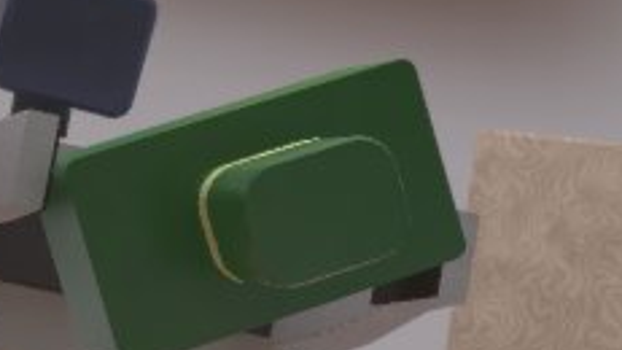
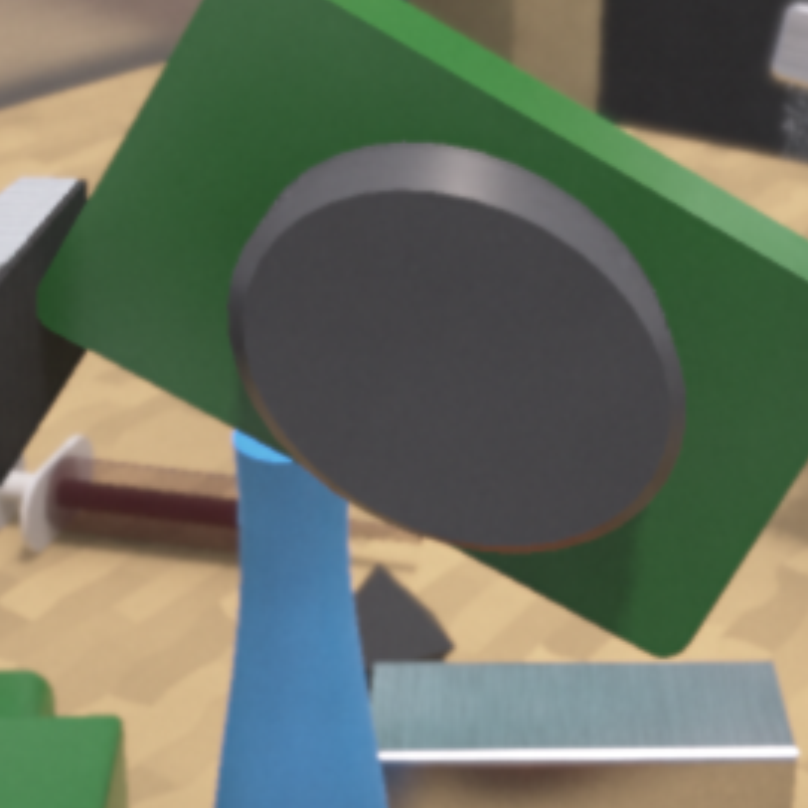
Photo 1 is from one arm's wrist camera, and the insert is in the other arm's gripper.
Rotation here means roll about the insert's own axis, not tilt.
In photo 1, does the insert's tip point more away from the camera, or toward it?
Toward

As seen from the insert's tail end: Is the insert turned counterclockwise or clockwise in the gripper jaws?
Clockwise

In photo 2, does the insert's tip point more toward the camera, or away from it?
Away

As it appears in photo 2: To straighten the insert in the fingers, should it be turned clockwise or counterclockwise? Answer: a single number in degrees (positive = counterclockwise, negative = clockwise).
29
